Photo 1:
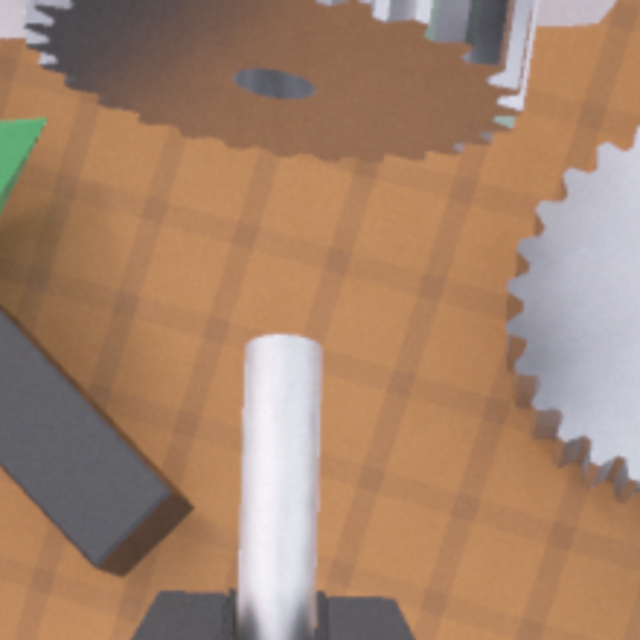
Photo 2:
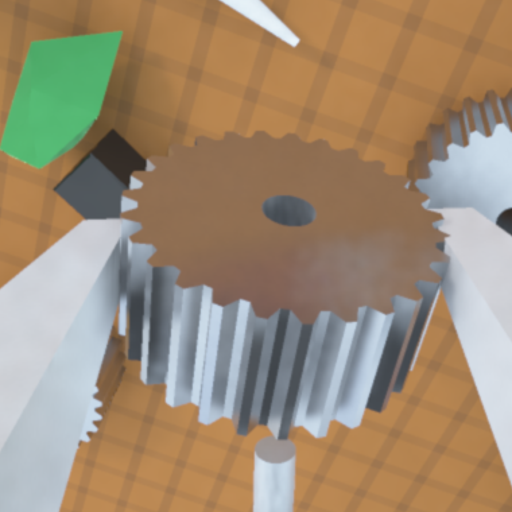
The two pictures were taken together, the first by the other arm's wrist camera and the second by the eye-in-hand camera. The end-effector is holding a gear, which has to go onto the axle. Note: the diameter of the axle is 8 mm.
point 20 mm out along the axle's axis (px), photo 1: [289, 163]
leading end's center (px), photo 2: [269, 319]
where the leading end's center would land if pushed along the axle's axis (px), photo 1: [266, 349]

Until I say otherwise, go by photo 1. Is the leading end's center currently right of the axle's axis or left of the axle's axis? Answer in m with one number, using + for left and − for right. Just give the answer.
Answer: +0.0018

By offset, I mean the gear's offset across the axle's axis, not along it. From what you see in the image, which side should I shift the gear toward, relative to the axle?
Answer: The right
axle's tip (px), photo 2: [275, 449]
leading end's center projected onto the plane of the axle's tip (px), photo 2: [265, 448]
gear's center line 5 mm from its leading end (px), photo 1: [280, 35]
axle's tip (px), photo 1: [283, 348]
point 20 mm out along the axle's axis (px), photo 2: [278, 362]
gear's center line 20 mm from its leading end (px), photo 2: [285, 228]
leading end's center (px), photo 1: [274, 84]

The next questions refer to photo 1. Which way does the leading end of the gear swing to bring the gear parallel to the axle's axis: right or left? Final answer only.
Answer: right

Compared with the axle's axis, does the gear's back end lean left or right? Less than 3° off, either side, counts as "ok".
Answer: right

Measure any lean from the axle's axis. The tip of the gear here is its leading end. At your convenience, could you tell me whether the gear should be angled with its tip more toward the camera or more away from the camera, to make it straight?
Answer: Toward

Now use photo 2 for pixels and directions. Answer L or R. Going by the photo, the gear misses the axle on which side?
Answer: L
